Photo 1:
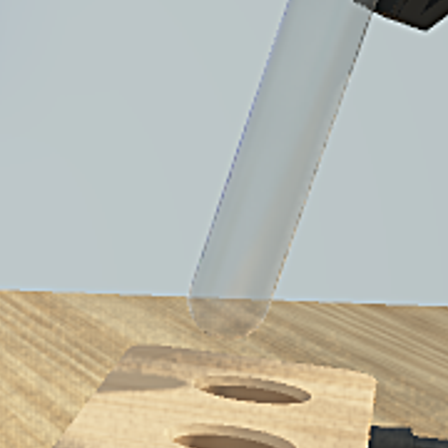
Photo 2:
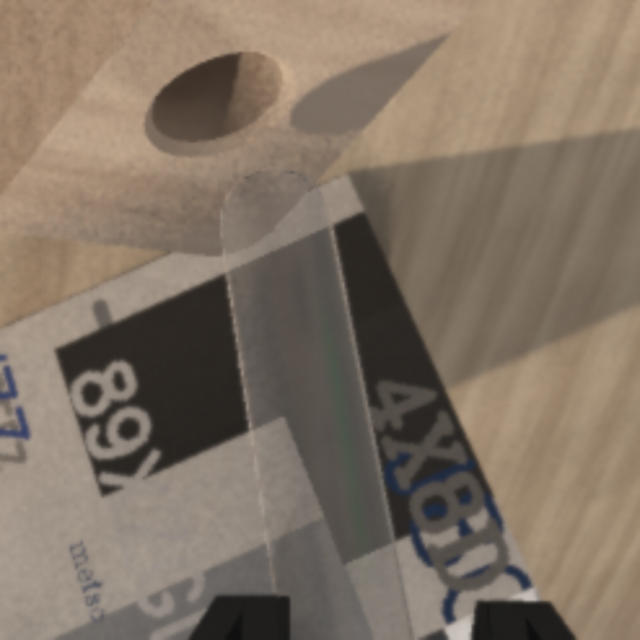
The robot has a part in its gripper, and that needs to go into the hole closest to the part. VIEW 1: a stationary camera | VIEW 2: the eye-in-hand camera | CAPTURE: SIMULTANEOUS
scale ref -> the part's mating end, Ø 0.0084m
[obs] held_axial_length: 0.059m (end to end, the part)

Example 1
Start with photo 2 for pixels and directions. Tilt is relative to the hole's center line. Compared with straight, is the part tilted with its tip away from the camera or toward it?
It's tilted with its tip away from the camera.
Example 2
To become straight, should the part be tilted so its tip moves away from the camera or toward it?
It should be tilted so its tip moves toward the camera.
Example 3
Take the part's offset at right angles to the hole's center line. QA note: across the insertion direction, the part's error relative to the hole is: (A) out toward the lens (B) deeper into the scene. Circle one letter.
B
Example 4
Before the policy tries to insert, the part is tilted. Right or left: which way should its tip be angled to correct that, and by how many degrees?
Left, 10 degrees
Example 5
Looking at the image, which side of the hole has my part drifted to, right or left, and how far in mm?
Right, 1.0 mm
